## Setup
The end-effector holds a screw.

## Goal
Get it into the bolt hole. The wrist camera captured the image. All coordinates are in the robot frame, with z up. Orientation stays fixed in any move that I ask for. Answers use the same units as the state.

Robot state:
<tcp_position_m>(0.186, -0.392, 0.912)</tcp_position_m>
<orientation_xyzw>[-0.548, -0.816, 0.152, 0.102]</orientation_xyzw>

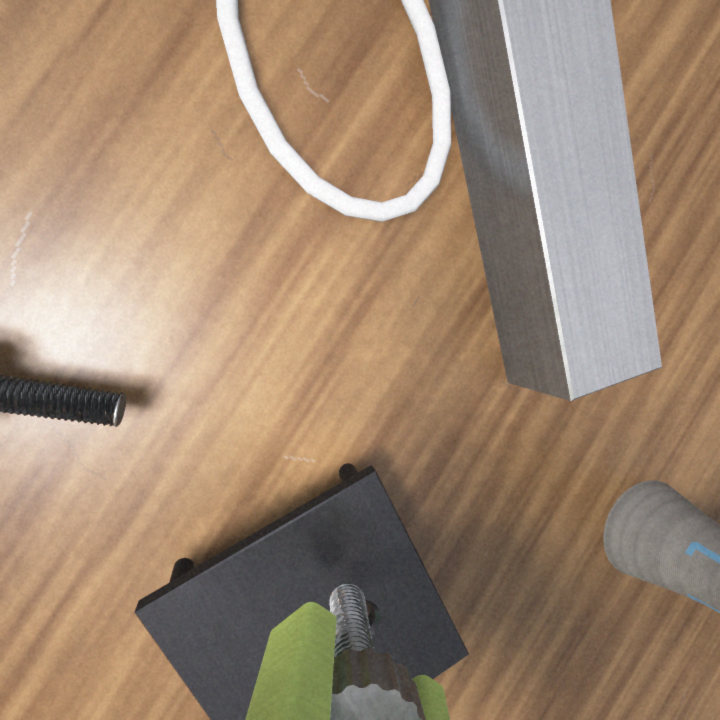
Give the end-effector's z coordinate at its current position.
0.912
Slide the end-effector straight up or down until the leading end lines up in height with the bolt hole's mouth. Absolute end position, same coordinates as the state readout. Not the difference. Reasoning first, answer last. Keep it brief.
Now at (0.186, -0.392, 0.912)
Move by (0.000, 0.000, -0.009)
x: 0.186 + 0.000 = 0.186
y: -0.392 + 0.000 = -0.392
z: 0.912 - 0.009 = 0.903
=> (0.186, -0.392, 0.903)
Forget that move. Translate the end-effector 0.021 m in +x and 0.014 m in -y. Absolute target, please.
(0.207, -0.406, 0.912)
